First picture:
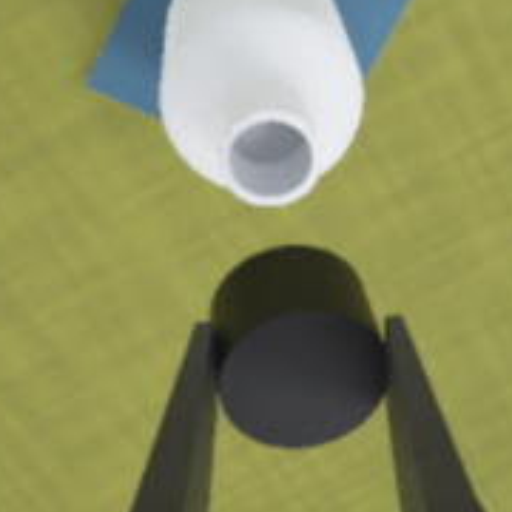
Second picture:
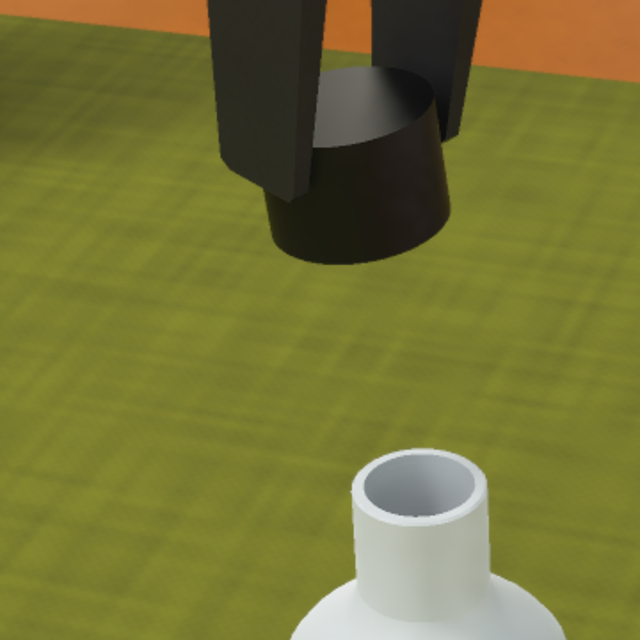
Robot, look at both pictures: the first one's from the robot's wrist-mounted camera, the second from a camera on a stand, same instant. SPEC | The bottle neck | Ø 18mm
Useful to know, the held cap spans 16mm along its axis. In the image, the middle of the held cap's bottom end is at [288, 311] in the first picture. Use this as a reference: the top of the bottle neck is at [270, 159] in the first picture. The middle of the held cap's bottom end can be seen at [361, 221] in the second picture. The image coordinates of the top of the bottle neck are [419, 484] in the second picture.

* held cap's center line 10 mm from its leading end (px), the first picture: [298, 352]
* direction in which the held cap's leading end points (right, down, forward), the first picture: [-0.20, -0.47, 0.86]
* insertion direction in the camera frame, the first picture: [-0.13, -0.41, 0.90]
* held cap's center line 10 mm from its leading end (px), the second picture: [349, 151]
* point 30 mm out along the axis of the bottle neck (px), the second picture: [410, 285]
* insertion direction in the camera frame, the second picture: [0.05, 0.90, 0.42]
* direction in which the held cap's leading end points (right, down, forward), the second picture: [0.15, 0.90, 0.41]
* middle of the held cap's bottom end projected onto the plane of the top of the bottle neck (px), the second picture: [374, 462]
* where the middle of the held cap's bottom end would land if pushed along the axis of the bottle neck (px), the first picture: [274, 202]

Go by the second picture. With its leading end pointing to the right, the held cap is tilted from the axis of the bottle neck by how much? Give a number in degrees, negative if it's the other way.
+6

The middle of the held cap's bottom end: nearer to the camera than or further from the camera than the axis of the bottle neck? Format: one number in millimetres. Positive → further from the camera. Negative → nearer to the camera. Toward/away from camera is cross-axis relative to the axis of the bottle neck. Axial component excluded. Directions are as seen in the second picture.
+5.9

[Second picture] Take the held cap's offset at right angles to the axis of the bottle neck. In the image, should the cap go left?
No

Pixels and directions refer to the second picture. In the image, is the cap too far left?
Yes

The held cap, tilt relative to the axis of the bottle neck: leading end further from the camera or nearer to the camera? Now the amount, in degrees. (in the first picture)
4 degrees nearer
